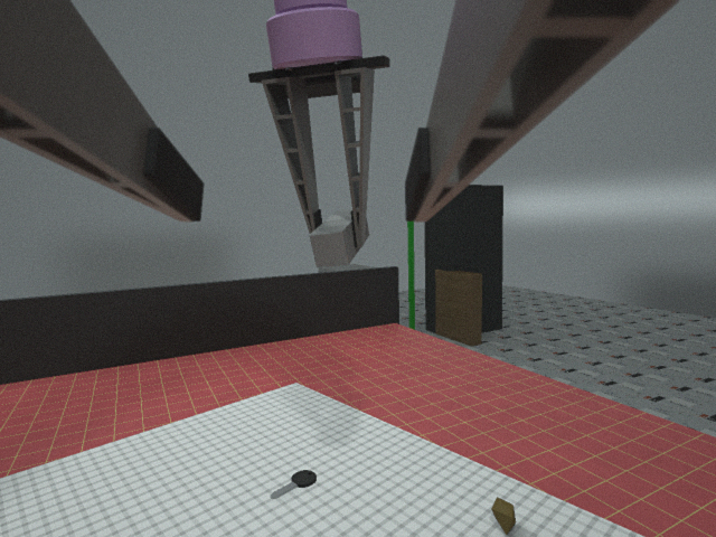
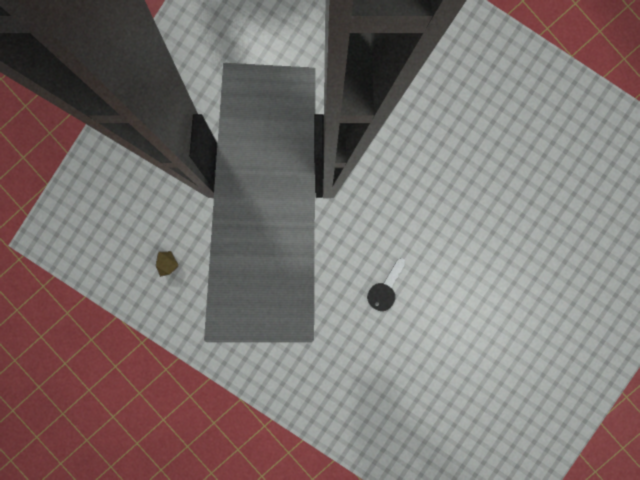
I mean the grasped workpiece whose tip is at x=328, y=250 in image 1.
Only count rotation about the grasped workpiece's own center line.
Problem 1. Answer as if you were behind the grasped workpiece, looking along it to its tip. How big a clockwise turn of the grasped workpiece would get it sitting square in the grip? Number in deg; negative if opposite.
-4.7
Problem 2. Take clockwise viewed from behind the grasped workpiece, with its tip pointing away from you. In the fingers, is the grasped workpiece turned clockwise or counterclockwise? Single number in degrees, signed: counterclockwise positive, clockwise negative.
-4.7
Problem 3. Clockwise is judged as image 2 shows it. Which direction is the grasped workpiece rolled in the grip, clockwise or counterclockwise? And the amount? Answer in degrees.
4.7 deg clockwise
